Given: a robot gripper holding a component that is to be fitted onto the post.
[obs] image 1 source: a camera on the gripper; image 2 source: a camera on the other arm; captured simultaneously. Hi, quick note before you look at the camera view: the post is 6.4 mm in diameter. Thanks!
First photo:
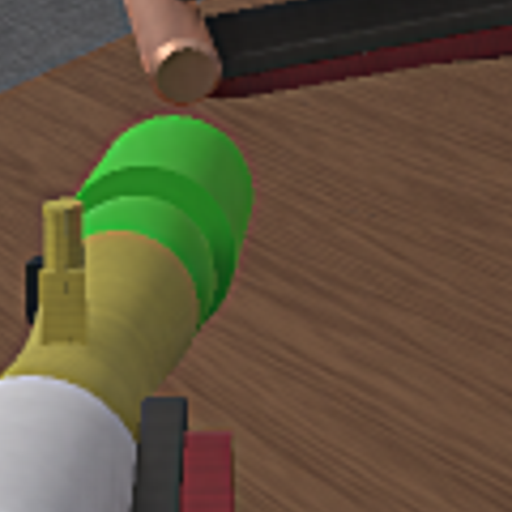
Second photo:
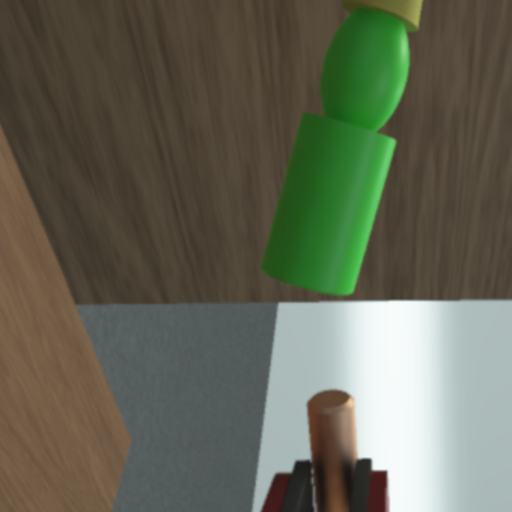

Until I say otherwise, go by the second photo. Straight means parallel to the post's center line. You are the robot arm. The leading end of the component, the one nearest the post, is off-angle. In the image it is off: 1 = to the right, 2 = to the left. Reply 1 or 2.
2

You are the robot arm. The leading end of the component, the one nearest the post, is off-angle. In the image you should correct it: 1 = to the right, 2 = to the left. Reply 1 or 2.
1

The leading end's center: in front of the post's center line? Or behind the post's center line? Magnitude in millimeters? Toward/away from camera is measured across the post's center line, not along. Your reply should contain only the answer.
Behind, 3.9 mm

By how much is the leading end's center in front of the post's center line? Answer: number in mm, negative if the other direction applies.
-3.9

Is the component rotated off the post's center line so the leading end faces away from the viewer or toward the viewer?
Toward
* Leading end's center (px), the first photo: (175, 193)
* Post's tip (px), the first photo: (185, 75)
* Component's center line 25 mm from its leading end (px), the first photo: (137, 271)
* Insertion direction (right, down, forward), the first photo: [-0.16, -0.32, 0.93]
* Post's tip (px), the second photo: (330, 398)
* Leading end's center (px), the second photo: (306, 281)
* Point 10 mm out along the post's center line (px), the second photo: (325, 328)
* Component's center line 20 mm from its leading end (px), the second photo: (348, 131)
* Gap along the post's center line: 15.3 mm
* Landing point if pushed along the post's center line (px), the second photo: (315, 386)
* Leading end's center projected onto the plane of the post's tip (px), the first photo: (149, 109)

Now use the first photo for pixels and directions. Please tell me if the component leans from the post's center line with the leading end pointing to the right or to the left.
Right

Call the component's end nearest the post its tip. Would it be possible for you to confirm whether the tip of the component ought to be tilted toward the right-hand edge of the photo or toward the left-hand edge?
It ought to be tilted toward the left-hand edge.
